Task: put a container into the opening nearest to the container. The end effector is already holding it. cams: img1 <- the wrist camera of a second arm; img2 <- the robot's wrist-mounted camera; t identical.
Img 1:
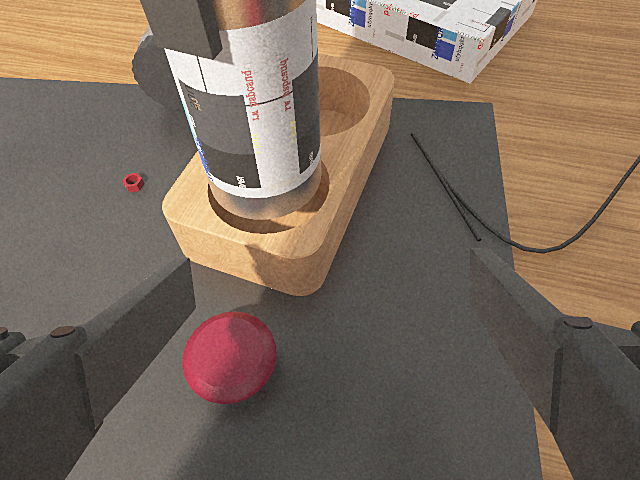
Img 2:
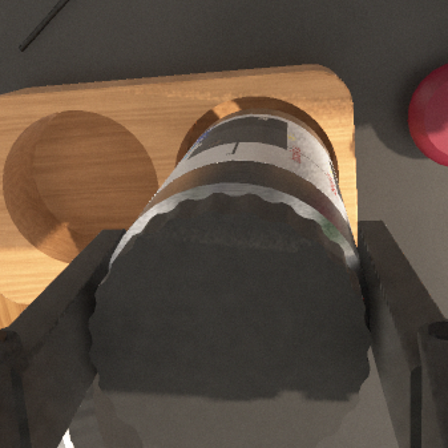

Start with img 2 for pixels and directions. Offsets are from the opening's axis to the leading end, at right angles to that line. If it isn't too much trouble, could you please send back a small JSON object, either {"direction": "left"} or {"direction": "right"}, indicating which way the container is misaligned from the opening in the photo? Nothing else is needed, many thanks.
{"direction": "right"}
